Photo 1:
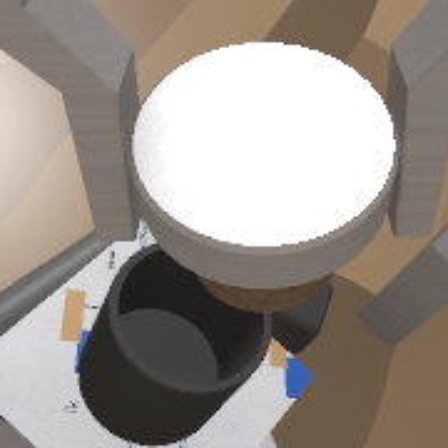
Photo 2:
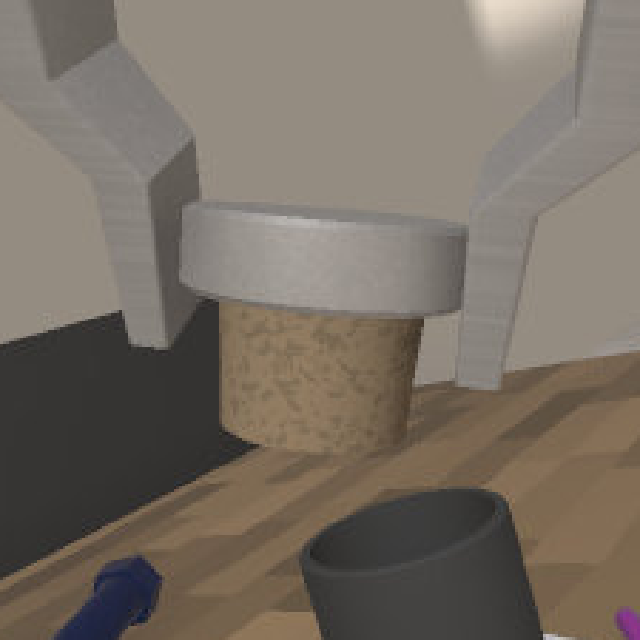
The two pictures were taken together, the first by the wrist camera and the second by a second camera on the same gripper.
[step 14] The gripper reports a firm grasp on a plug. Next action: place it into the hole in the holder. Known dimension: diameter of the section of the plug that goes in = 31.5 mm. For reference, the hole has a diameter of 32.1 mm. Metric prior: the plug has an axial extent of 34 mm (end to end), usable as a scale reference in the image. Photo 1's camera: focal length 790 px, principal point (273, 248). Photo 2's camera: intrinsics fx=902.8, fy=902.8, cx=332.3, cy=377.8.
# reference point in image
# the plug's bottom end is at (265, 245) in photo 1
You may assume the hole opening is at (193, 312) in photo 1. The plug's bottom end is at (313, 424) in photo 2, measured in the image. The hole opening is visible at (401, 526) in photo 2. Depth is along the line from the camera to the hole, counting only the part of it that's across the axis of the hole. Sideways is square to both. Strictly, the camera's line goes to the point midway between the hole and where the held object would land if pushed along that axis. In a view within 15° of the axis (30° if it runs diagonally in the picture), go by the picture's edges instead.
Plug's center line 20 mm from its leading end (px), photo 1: (264, 185)
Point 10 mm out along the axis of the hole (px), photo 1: (207, 291)
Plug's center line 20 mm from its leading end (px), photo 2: (322, 301)
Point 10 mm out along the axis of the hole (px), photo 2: (385, 470)
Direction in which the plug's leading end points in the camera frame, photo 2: [-0.08, 0.97, 0.22]
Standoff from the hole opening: 21.5 mm
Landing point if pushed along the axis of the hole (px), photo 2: (349, 549)
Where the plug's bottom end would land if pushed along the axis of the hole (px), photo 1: (229, 293)
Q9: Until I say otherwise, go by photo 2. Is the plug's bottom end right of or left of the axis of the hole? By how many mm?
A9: 9.3 mm left
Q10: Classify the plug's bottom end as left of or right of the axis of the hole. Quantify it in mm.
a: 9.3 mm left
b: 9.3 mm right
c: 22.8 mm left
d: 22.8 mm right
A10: a
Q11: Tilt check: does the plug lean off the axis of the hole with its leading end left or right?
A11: Left
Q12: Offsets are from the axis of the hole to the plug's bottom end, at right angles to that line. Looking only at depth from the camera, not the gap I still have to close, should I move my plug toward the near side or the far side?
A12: Toward the far side.
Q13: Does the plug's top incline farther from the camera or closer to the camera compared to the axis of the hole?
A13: Closer
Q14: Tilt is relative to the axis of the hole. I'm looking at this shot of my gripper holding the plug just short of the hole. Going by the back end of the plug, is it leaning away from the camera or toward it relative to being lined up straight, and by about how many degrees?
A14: Toward the camera, 6°
